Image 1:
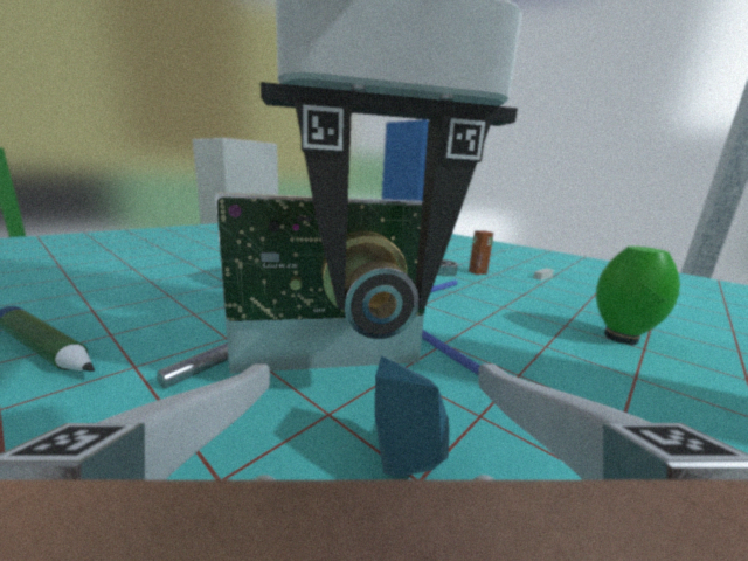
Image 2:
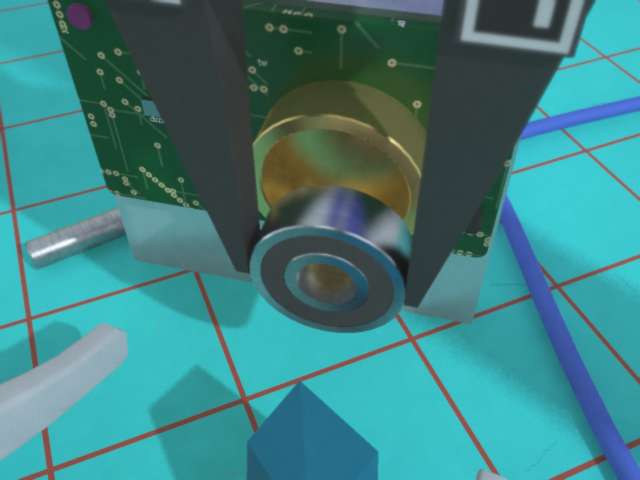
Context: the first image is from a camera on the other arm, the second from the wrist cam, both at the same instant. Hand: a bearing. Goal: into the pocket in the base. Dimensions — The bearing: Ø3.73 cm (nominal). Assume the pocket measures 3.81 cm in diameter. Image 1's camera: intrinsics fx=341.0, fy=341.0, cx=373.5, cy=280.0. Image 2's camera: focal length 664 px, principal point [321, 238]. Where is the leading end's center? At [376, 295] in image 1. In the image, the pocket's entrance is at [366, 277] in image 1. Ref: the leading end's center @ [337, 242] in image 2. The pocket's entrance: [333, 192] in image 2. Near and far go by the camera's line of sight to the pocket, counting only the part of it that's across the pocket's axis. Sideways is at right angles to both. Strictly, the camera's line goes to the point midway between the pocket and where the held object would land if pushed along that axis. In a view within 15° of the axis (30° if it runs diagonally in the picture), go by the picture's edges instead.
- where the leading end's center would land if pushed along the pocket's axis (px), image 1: [372, 288]
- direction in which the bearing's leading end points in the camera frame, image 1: [-0.21, -0.30, 0.93]

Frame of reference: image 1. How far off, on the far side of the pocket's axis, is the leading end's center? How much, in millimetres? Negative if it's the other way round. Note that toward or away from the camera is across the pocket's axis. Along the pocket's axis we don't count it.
7.2

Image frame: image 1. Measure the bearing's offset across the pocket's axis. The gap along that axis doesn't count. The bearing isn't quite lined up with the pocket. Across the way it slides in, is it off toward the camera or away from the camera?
away
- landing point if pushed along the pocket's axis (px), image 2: [347, 212]
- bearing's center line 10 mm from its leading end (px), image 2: [329, 273]
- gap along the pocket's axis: 10.9 mm
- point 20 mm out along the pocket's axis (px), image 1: [373, 290]

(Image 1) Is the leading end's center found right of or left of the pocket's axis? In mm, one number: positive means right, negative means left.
0.0
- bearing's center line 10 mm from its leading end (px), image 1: [381, 302]
